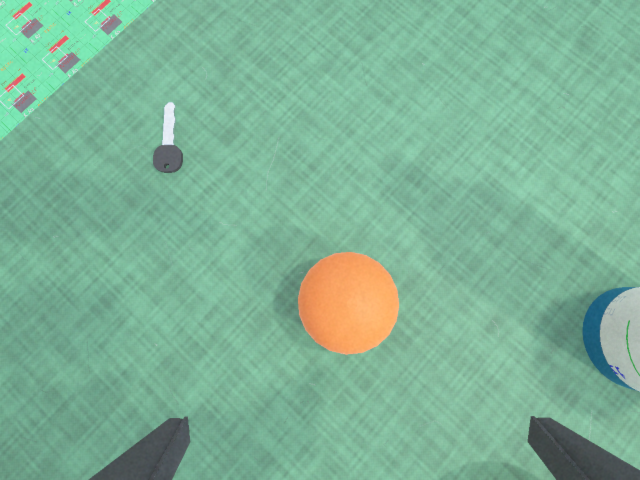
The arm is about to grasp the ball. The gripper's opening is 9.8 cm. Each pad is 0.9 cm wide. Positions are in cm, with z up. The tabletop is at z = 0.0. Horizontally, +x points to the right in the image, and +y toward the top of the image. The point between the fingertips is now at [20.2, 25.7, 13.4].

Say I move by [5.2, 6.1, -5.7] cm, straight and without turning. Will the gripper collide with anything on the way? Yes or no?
No

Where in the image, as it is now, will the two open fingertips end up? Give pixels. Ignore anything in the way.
[349, 247] and [554, 246]

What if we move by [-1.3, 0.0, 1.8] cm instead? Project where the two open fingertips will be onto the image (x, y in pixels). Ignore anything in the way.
[106, 458] and [518, 458]

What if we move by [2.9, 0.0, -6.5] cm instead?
[302, 375] and [507, 374]

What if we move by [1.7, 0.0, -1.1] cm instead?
[254, 415] and [559, 414]
